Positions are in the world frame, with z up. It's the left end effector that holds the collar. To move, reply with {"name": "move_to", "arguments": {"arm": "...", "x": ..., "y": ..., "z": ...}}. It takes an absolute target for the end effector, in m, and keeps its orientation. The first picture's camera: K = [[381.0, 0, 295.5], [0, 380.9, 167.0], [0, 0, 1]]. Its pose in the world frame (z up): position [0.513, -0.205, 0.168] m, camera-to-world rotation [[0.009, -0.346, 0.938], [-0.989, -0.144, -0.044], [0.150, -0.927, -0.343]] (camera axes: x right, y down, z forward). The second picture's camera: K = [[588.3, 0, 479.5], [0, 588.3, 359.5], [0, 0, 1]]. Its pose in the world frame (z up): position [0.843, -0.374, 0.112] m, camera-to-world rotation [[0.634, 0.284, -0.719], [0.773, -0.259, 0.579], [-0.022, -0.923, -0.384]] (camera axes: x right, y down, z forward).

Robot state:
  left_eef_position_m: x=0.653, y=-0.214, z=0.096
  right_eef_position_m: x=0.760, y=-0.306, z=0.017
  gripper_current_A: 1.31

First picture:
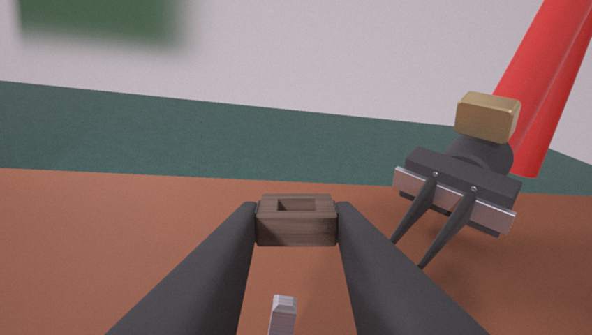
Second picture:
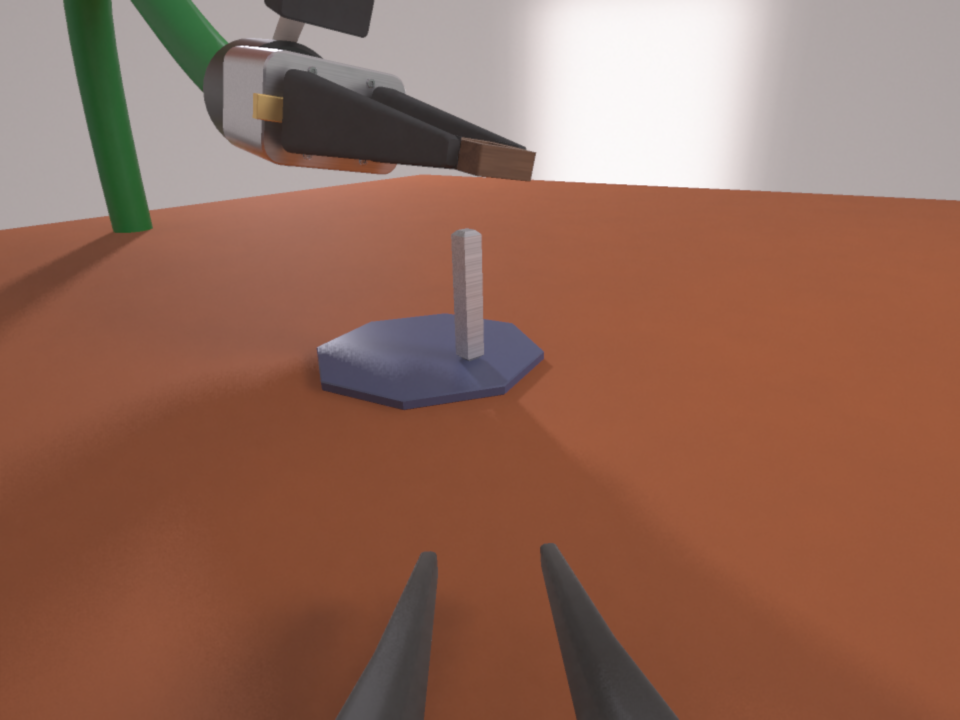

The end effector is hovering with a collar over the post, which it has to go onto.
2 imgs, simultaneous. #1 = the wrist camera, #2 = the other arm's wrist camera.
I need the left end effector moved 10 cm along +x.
{"name": "move_to", "arguments": {"arm": "left", "x": 0.753, "y": -0.214, "z": 0.096}}
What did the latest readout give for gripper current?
1.31 A
